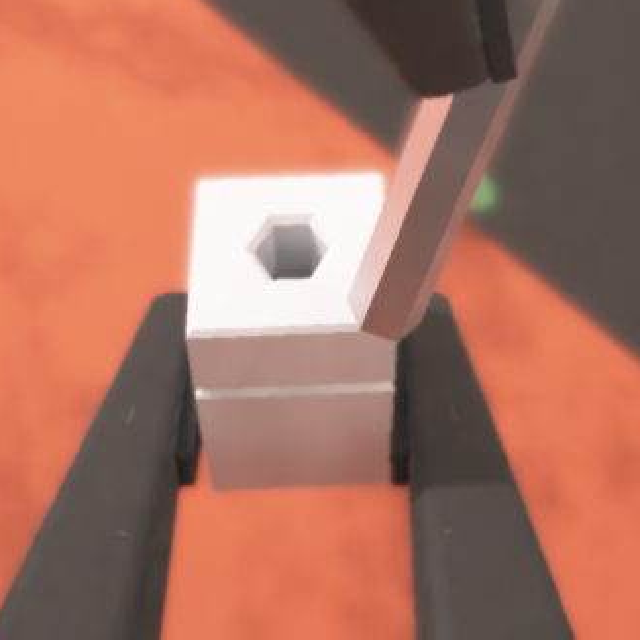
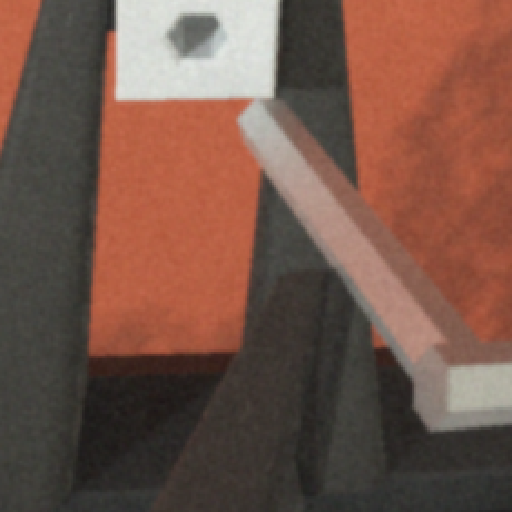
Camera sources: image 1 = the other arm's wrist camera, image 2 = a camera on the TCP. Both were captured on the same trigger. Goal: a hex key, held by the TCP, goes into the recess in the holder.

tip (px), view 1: (381, 314)
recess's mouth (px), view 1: (291, 246)
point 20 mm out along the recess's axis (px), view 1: (281, 46)
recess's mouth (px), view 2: (198, 40)
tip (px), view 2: (262, 119)
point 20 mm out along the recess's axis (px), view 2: (193, 179)
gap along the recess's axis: 2.3 mm
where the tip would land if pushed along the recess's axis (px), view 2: (261, 105)
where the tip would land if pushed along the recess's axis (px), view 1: (381, 334)

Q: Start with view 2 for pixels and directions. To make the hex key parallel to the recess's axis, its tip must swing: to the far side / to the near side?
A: near side

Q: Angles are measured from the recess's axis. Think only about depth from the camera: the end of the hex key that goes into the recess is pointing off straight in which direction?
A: Away from the camera

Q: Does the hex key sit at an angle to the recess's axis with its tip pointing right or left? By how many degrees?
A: left, 16 degrees

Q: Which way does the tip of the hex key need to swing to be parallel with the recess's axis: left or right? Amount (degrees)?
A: right, 16 degrees

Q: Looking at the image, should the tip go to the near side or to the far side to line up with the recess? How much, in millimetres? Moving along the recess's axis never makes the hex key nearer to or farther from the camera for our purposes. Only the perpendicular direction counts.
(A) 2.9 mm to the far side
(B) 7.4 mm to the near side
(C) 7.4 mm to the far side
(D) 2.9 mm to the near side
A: B

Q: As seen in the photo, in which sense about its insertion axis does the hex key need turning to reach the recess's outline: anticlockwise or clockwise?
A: anticlockwise

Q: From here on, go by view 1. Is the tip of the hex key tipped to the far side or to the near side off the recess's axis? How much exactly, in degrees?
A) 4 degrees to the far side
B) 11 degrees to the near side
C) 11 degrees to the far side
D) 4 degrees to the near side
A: B

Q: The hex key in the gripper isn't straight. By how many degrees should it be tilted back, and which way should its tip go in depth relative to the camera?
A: 11°, tip away from the camera

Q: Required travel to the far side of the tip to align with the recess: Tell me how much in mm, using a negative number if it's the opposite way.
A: 7.0

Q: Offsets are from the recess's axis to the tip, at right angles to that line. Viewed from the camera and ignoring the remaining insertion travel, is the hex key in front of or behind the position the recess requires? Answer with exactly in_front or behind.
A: in_front
